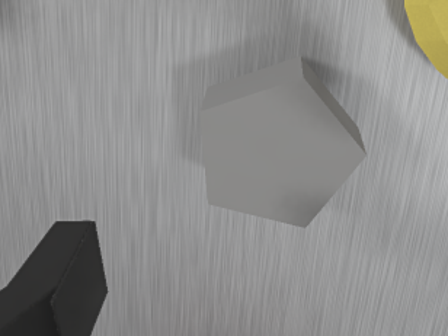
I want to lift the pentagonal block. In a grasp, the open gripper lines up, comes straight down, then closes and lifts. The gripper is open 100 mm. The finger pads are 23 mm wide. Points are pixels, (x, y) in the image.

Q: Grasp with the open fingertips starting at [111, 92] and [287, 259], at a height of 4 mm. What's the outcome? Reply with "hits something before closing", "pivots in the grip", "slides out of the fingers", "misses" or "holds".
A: slides out of the fingers
